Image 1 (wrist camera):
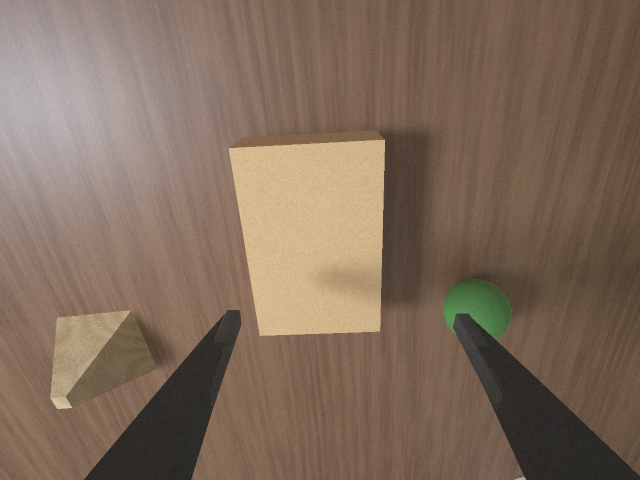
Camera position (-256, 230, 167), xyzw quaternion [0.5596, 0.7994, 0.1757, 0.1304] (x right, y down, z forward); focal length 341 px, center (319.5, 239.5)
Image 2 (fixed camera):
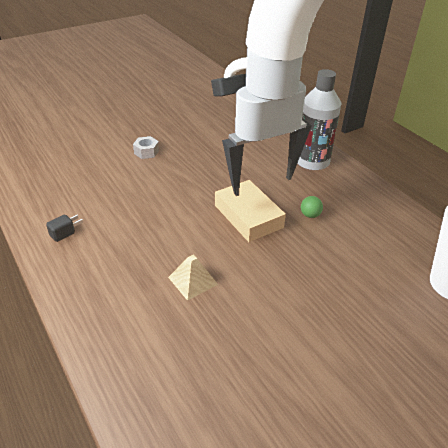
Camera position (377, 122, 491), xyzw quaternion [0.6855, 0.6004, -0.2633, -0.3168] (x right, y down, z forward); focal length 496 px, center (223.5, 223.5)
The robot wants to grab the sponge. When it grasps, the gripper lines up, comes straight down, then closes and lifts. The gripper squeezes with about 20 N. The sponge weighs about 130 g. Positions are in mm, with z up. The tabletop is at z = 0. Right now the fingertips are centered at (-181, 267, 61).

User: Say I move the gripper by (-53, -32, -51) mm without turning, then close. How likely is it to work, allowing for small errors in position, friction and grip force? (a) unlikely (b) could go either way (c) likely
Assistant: b

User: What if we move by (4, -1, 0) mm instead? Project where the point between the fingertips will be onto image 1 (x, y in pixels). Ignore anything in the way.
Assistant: (341, 325)

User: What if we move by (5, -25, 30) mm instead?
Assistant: (270, 370)

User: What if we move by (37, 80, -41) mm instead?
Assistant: (449, 360)
